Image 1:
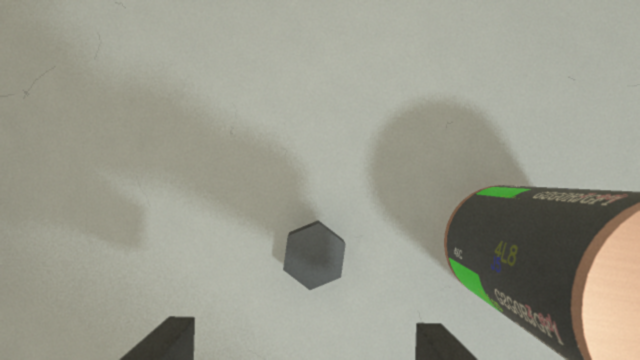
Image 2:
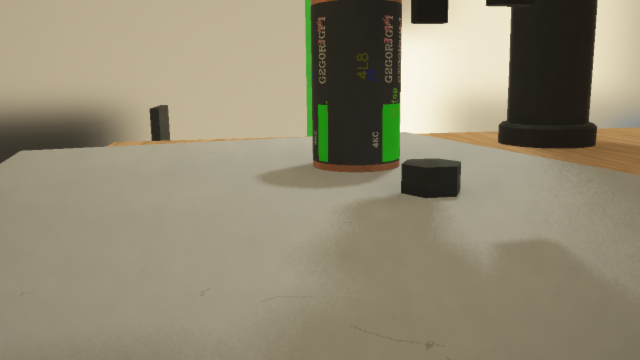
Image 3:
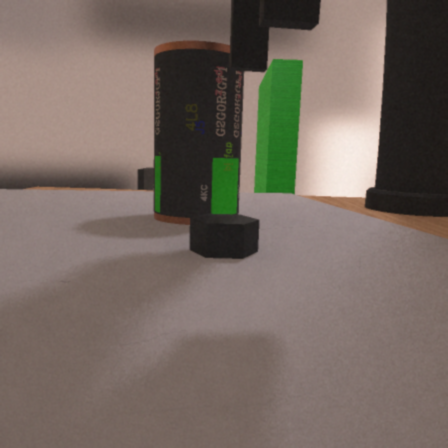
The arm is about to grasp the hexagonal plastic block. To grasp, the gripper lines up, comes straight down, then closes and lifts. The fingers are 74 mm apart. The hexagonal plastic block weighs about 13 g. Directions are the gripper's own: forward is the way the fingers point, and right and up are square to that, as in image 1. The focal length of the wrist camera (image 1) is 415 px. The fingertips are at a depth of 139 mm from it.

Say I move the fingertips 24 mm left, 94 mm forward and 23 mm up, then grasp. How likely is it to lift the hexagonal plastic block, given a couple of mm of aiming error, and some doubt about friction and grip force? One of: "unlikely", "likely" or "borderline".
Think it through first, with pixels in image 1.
Open fingertips: (199, 237) and (332, 241)
Their height above the table: 5 mm
Way in: a finger hits the hexagonal plastic block at (333, 234).
Answer: unlikely
